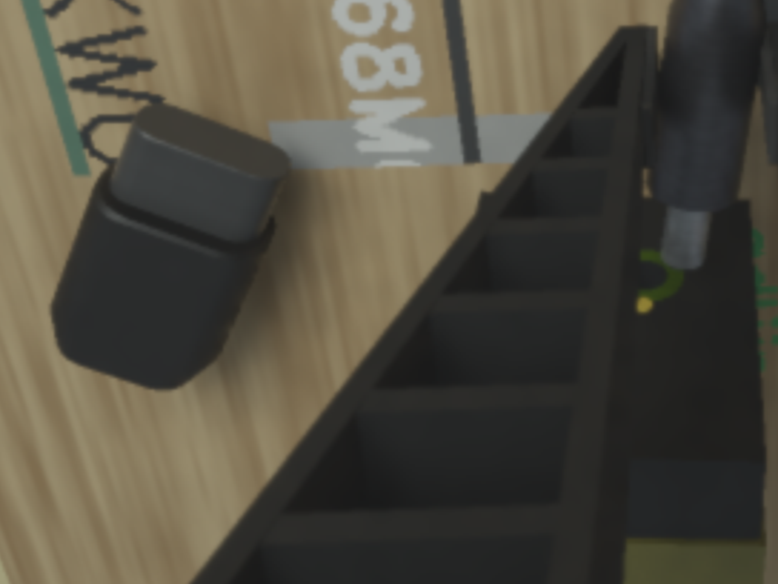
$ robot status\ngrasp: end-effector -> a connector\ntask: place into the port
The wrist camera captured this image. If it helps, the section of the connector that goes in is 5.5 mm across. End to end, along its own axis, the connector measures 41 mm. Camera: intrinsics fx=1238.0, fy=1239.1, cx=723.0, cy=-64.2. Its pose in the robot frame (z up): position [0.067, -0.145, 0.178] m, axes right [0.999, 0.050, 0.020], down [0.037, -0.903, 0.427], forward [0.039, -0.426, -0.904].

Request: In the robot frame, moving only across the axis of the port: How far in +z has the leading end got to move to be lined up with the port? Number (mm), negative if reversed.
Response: -3.8
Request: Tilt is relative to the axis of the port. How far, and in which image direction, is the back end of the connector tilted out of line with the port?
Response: 5° to the right
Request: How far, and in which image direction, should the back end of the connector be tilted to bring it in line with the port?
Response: 5° to the left
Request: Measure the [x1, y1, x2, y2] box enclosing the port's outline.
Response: [623, 260, 667, 290]
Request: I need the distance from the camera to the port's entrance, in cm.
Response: 16.6 cm
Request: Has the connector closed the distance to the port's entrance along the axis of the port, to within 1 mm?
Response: No
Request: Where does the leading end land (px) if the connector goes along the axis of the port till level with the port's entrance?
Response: (680, 296)
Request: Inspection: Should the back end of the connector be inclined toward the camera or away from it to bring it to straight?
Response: The back end should be inclined 5° toward the camera.
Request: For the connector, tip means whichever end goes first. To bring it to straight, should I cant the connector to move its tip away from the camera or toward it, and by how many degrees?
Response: Tip away from the camera, 5°
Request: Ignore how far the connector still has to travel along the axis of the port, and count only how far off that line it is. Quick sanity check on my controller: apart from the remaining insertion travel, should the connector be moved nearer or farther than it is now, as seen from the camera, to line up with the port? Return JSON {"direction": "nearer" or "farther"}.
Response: {"direction": "farther"}
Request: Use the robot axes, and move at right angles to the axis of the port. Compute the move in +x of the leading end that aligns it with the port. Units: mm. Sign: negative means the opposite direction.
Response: -4.5
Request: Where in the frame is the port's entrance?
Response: (645, 275)
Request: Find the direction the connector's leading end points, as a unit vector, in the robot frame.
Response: [-0.09, -0.99, 0.09]
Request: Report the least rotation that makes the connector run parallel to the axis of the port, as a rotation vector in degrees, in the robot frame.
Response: [5, 0, 5]
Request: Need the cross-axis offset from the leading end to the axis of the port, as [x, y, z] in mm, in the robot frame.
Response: [-4.5, 0.0, -3.8]
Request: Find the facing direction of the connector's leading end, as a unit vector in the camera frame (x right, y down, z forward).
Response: [-0.13, 0.93, 0.34]
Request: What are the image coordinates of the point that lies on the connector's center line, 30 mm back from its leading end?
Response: (713, 45)
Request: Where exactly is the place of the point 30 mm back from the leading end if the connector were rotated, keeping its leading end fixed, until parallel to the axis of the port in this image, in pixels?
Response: (691, 54)
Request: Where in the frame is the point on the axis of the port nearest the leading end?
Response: (646, 241)
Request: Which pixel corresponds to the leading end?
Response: (681, 261)
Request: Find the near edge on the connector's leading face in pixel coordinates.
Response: (681, 271)
